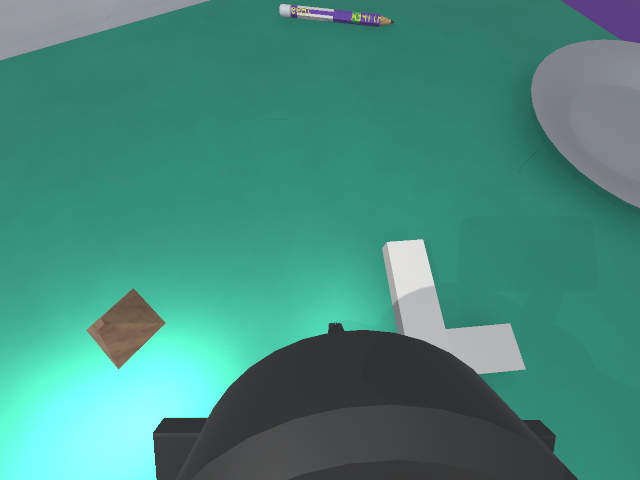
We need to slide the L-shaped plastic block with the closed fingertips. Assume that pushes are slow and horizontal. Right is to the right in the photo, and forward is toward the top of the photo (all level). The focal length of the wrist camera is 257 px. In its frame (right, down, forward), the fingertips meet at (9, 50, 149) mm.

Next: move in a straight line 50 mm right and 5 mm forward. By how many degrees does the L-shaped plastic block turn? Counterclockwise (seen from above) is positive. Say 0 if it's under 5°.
0
